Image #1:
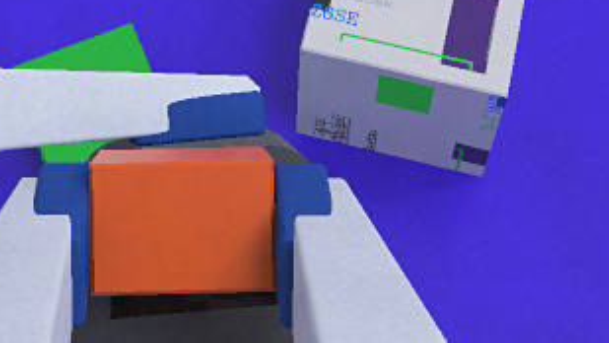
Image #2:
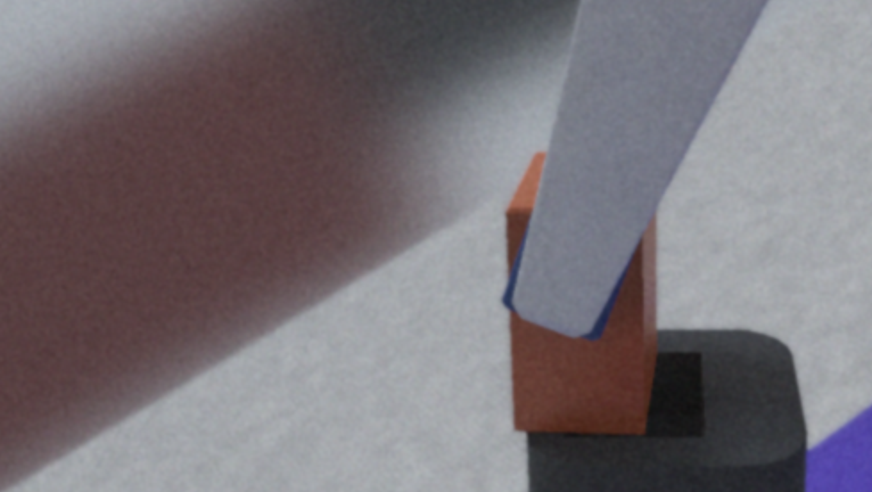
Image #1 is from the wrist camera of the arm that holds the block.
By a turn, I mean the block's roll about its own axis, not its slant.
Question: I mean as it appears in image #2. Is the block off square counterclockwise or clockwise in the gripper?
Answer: counterclockwise

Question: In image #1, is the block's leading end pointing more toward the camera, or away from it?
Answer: away
